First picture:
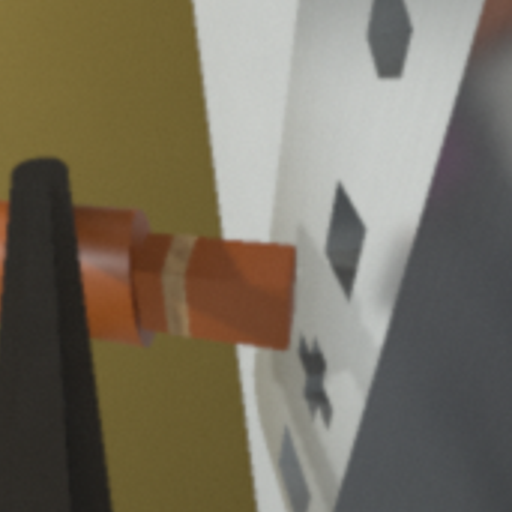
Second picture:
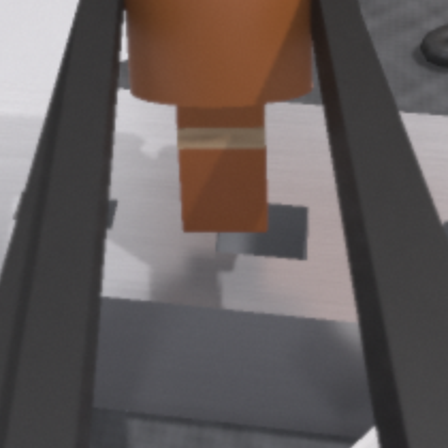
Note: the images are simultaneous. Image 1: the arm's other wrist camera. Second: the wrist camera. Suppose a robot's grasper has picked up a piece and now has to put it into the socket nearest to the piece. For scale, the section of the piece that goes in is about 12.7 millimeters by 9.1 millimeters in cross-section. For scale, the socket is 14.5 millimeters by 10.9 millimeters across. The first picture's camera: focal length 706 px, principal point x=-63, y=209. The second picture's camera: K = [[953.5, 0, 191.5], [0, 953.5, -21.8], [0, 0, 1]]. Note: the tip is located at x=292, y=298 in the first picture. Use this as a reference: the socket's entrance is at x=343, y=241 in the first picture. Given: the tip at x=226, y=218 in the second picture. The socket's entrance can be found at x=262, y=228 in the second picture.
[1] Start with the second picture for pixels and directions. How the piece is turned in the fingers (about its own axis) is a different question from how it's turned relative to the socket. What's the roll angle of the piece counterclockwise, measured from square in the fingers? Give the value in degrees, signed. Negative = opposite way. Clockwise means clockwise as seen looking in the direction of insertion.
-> -5
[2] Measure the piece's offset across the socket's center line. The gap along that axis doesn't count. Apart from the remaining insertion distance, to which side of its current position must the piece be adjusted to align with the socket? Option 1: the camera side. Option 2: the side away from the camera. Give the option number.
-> 2
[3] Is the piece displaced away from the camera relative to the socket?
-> No
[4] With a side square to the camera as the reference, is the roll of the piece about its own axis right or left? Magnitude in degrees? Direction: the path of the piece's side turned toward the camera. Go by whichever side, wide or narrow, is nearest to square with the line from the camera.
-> 4° left
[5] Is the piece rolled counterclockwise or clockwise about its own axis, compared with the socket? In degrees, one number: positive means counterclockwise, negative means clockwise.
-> +3
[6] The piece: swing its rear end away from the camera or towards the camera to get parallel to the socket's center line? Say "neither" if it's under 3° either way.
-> towards
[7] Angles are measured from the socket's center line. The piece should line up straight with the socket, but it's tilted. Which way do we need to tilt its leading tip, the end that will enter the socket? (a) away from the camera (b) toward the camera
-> a
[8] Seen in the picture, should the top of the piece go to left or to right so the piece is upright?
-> right
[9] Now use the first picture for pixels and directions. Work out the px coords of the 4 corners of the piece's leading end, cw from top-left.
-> x=296, y=247, x=295, y=307, x=288, y=349, x=289, y=288
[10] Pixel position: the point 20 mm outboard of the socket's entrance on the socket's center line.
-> x=196, y=253
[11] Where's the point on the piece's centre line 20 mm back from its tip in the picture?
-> x=151, y=282
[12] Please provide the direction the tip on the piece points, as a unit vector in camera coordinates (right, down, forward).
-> [0.86, 0.07, -0.51]
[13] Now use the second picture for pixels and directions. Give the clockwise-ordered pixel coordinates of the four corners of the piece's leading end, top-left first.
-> x=189, y=205, x=265, y=204, x=265, y=232, x=184, y=233
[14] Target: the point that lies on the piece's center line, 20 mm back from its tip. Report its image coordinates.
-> x=221, y=95
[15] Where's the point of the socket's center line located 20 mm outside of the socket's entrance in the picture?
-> x=269, y=140
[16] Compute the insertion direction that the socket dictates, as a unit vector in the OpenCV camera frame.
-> [-0.01, 0.81, 0.59]
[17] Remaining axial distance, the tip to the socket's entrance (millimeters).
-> 8 mm
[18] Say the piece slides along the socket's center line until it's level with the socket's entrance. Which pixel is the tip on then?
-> x=225, y=250
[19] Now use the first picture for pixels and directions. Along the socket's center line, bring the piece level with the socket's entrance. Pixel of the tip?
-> x=350, y=294
